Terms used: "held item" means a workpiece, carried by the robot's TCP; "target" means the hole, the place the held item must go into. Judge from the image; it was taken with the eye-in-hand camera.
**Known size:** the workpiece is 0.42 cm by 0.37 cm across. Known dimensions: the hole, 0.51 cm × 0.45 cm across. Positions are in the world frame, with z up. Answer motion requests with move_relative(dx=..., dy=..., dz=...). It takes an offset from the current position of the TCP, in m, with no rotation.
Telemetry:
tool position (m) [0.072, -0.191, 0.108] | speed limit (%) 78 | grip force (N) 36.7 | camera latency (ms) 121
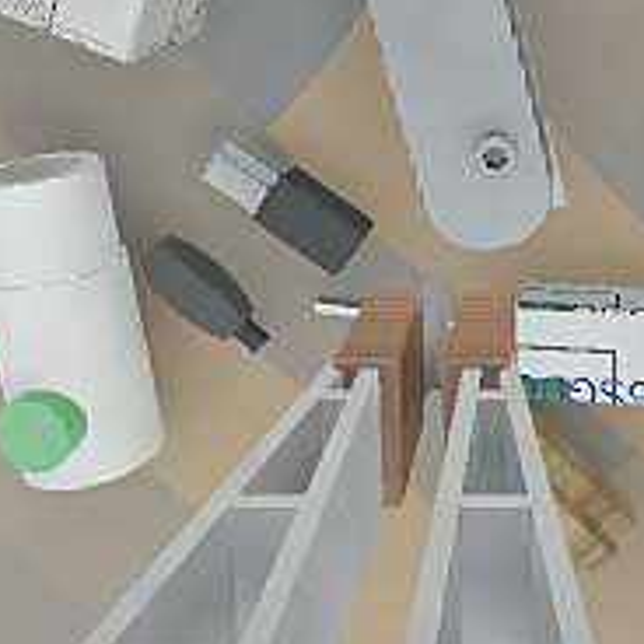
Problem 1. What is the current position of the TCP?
[0.072, -0.191, 0.108]

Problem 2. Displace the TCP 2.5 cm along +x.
move_relative(dx=0.025, dy=0.000, dz=0.000)

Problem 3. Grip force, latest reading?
36.7 N
